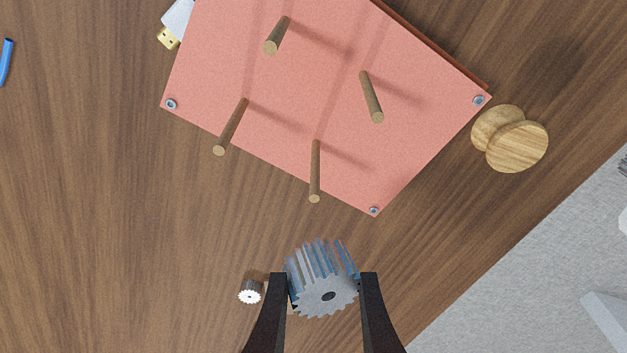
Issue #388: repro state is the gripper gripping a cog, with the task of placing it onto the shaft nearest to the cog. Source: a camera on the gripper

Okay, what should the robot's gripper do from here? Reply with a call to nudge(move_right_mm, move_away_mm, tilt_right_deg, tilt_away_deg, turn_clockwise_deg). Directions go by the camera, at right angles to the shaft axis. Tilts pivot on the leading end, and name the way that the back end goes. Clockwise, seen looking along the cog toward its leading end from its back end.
nudge(-1.0, -4.8, -18, -3, 0)
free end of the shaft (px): (314, 198)
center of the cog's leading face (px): (314, 261)
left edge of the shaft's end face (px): (308, 198)
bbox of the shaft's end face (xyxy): [308, 194, 319, 202]
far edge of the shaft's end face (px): (314, 202)
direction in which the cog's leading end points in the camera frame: [-0.30, -0.61, 0.73]
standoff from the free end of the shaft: 3.43 cm
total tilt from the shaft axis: 18°
